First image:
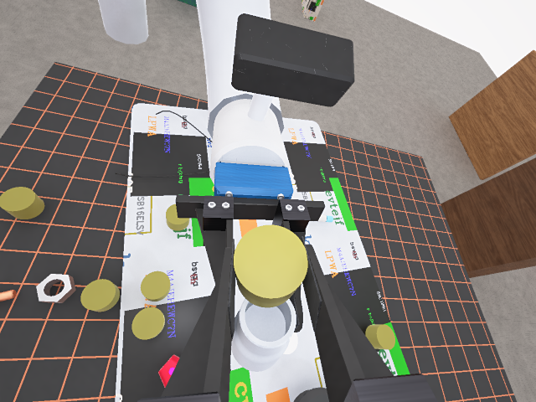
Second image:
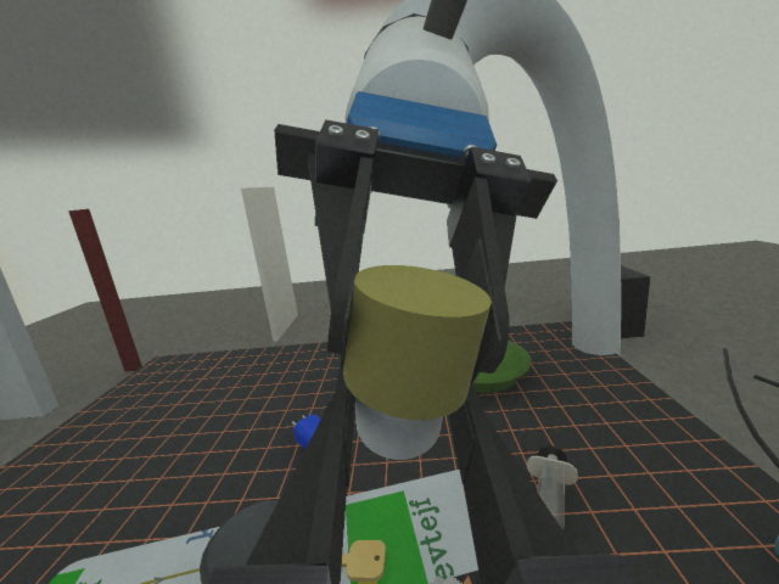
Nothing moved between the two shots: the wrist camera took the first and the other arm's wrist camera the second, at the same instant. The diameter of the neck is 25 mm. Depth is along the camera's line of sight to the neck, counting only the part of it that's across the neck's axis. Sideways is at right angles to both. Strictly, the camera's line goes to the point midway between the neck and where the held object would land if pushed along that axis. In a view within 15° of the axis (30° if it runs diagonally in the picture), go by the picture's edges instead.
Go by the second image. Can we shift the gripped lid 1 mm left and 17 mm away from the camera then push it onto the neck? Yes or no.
No. Tilt the gripped lid's rear end 6 degrees left and 13 degrees toward the camera, pivoting on its leading end. Then make that move, and guide it straight on.
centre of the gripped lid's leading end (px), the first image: x=267, y=274
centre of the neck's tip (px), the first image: x=268, y=315
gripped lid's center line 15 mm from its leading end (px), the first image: x=269, y=264
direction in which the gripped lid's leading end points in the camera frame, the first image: [-0.08, 0.54, 0.84]
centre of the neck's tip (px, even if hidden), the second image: x=403, y=340
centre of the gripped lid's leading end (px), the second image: x=405, y=377
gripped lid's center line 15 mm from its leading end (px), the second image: x=416, y=320
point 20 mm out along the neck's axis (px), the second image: x=407, y=280
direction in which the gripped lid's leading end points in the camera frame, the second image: [-0.15, 0.93, 0.33]
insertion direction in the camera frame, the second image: [-0.03, 0.84, 0.54]
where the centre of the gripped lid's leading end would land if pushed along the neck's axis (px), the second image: x=404, y=387
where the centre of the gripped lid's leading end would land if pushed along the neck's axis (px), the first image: x=266, y=277
